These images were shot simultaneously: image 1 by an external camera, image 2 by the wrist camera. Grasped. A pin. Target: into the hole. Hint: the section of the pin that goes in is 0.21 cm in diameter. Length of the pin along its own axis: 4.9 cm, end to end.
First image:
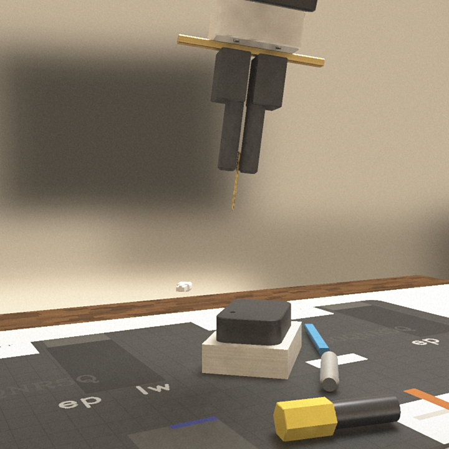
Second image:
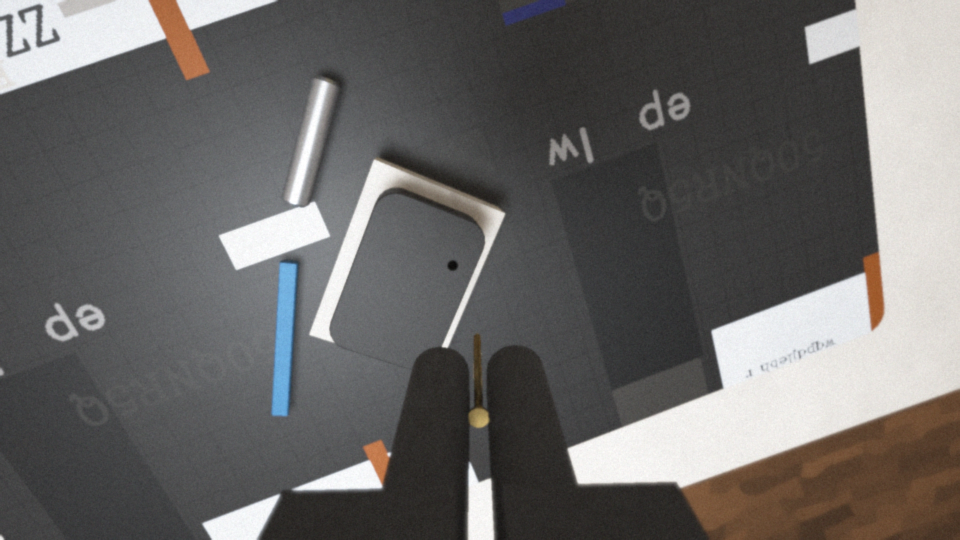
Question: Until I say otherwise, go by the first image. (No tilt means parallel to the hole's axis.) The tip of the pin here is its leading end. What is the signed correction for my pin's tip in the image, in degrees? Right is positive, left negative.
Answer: 7°
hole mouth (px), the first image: (232, 312)
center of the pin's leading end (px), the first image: (232, 210)
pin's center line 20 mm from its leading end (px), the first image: (235, 186)
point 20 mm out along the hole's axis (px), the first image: (232, 288)
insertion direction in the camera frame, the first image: [0.00, 1.00, 0.07]
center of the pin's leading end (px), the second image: (477, 333)
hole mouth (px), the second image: (452, 265)
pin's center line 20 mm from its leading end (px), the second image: (477, 361)
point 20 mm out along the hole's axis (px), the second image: (456, 277)
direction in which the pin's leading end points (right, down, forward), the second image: [-0.01, -0.26, 0.97]
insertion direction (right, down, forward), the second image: [-0.14, -0.26, 0.95]
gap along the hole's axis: 84.8 mm
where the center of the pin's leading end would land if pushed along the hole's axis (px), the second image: (452, 263)
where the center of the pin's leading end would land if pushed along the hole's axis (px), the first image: (232, 312)
